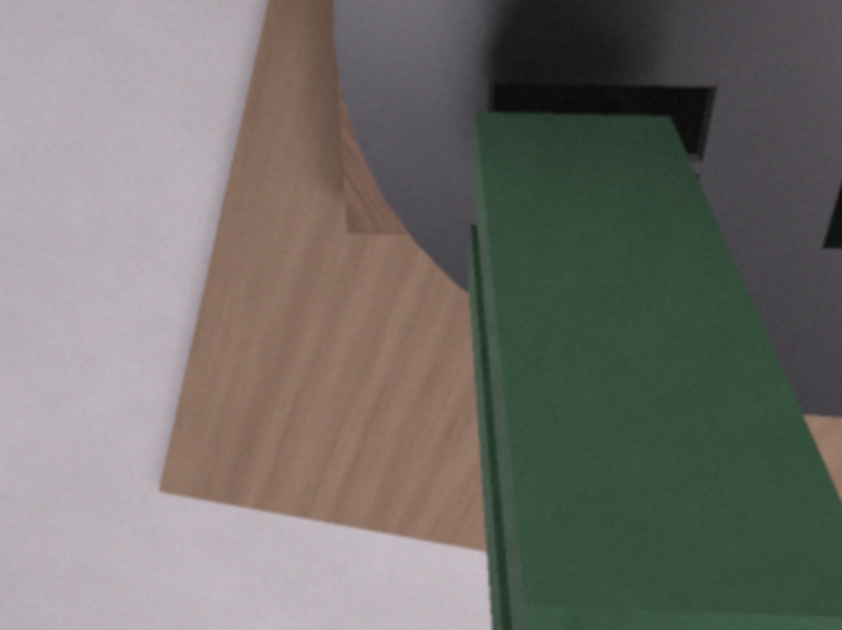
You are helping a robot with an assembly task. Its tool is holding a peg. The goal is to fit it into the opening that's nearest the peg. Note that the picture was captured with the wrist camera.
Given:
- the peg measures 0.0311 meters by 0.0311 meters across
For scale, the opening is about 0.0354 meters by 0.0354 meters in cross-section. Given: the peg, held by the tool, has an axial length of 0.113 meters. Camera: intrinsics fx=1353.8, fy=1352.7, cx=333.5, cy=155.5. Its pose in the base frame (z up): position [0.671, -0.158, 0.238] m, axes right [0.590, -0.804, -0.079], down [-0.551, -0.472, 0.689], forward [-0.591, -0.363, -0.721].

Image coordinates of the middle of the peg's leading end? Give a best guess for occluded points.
[565, 201]
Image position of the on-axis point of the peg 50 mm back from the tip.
[603, 366]
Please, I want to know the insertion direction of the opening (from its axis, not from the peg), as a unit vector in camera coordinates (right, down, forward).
[0.08, -0.69, 0.72]
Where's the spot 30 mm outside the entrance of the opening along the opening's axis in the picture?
[603, 296]
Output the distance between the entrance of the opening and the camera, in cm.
24.1 cm
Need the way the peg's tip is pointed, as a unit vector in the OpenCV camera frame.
[0.06, -0.40, 0.91]
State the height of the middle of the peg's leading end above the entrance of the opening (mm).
13.5 mm
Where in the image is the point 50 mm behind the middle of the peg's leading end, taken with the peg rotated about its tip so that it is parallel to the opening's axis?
[581, 457]
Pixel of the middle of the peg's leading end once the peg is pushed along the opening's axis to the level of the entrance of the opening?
[562, 145]
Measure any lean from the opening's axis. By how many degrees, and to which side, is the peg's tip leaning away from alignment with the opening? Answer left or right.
4.3 degrees, left
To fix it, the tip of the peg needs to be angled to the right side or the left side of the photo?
It needs to be angled to the right side.
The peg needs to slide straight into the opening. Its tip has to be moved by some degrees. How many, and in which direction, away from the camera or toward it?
19.3 degrees, toward the camera.
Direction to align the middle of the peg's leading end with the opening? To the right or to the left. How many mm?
right, 4.9 mm
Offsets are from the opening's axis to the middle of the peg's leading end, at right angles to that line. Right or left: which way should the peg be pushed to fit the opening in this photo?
It should be pushed to the right.
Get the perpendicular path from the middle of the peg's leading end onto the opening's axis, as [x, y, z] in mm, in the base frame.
[-0.2, -7.3, 0.0]
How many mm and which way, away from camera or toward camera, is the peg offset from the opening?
5.4 mm toward the camera.
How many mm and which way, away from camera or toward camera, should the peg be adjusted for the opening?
5.4 mm away from the camera.
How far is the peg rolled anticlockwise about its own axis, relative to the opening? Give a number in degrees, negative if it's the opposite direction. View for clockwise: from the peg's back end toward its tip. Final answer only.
-1.2
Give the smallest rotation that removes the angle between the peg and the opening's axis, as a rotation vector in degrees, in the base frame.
[11, -16, 0]
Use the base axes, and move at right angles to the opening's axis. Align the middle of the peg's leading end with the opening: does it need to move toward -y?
yes
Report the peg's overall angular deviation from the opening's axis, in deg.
19.8 degrees
